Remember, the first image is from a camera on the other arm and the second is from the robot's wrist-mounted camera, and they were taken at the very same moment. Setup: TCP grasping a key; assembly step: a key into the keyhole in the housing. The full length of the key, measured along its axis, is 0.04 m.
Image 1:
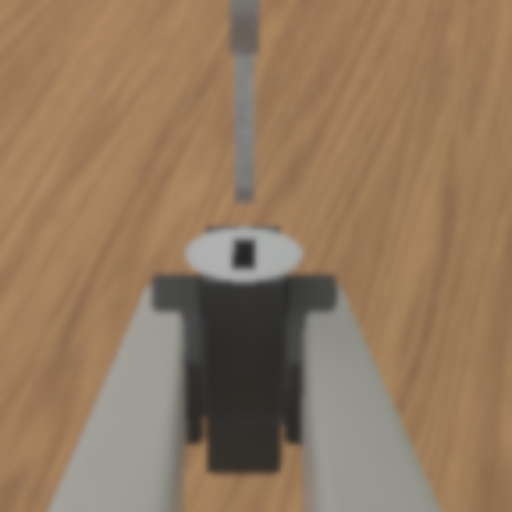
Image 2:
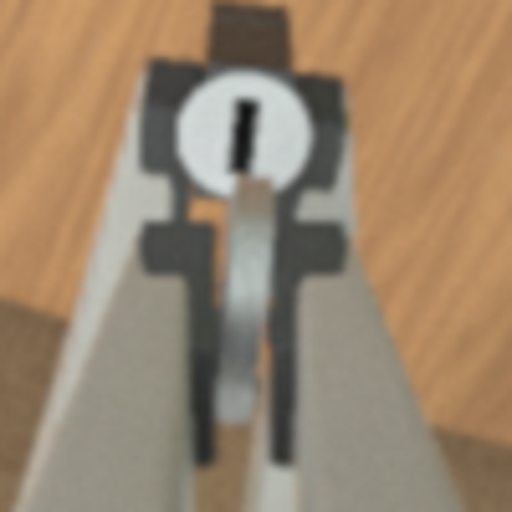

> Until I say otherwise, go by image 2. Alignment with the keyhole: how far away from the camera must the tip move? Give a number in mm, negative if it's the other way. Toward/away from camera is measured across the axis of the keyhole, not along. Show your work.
Image 2: tip at (240, 203), keyhole at (243, 136)
Image 1: tip at (244, 200), keyhole at (243, 253)
Let g be the gap along the axis, d the offset away from image 2's camera, and s the offset to the right in image 2
s ≈ -0.4 mm
In image 2 it looks 7.1 mm out along the axis: 0.32 g + 0.95 d = 7.1
In image 1 it looks 6.3 mm out along the axis: 0.89 g - 0.45 d + 0.05 s = 6.3
Solving: g = 9.3 mm, d = 4.3 mm
Answer: -4.3
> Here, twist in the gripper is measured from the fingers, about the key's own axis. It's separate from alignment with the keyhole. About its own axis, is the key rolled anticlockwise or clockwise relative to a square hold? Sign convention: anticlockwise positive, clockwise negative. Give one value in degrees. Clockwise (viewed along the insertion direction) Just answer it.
-6
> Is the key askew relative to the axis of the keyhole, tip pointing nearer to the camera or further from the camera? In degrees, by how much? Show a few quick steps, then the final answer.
If it were straight, the key would be seen about 21° from end-on
It's seen about 17° from end-on
Its back end leans 21 - 17 = 4° nearer to the camera, so its tip points further from the camera
Answer: 4° further
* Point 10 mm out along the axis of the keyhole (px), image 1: (243, 180)
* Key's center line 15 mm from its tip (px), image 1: (244, 77)
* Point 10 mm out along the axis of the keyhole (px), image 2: (243, 167)
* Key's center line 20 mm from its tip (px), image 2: (241, 265)
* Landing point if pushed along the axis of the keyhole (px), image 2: (240, 173)
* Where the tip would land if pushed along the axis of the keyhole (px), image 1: (244, 269)
